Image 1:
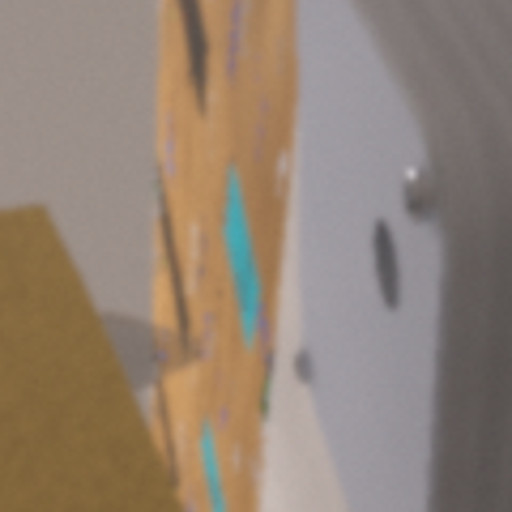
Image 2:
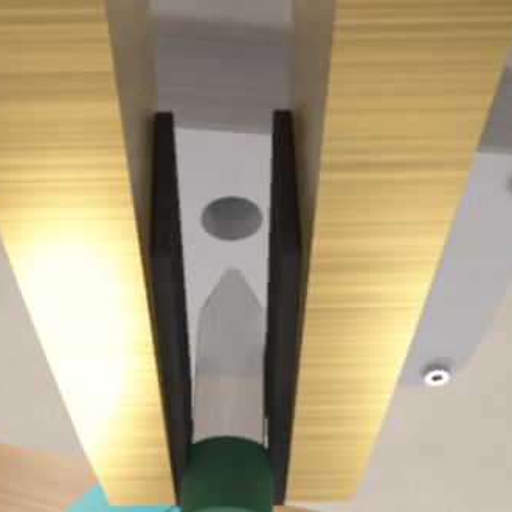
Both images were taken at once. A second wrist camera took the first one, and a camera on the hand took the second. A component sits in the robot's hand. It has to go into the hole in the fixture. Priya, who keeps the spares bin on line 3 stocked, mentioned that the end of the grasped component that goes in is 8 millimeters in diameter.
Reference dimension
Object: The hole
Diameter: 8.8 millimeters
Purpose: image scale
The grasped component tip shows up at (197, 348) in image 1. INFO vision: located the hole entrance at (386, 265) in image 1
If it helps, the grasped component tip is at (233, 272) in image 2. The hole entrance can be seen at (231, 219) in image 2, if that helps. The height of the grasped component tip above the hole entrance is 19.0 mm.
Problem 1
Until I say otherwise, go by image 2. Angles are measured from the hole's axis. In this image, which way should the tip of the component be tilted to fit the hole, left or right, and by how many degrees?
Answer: Left, 2 degrees
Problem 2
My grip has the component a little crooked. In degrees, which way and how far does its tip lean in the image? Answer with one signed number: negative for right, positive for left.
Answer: -2°
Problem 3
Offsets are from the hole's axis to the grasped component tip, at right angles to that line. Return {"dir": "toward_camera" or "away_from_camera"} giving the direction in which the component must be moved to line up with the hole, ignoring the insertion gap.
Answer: {"dir": "away_from_camera"}
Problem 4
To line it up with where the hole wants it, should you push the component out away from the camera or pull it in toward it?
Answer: Push out
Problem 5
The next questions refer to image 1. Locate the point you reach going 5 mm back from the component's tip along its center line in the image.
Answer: (141, 353)
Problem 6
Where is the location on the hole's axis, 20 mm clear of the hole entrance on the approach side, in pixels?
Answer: (170, 294)
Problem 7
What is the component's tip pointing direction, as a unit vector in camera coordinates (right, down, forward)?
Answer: [0.99, -0.10, -0.09]
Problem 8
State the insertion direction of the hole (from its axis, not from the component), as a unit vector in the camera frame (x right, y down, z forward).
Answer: [0.99, -0.13, -0.10]
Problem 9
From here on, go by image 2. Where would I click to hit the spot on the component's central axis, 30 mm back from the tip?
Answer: (227, 487)
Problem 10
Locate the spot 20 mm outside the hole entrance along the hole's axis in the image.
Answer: (234, 330)
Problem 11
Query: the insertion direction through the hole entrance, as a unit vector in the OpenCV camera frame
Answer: [-0.02, -0.82, 0.58]
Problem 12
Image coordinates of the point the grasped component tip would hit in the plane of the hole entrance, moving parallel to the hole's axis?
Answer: (230, 165)
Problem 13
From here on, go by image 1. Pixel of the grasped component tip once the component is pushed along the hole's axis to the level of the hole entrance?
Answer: (417, 319)
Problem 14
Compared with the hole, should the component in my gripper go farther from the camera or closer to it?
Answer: It should go farther from the camera.
